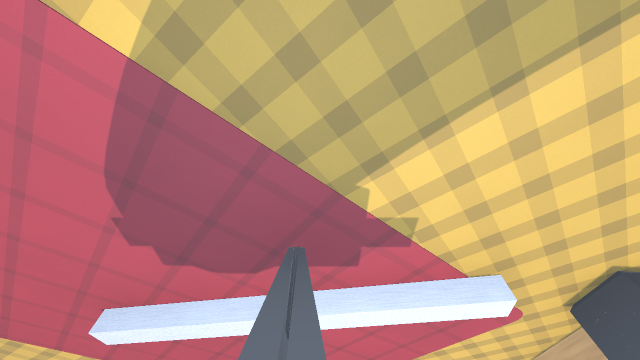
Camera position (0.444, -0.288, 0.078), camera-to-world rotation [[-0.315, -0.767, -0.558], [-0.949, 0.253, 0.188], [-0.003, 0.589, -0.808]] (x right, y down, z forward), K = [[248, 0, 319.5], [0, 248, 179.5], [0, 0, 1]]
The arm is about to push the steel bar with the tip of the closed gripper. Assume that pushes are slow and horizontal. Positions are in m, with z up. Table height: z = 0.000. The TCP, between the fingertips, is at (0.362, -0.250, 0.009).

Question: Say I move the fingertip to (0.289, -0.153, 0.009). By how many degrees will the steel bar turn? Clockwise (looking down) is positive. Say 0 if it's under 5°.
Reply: -18
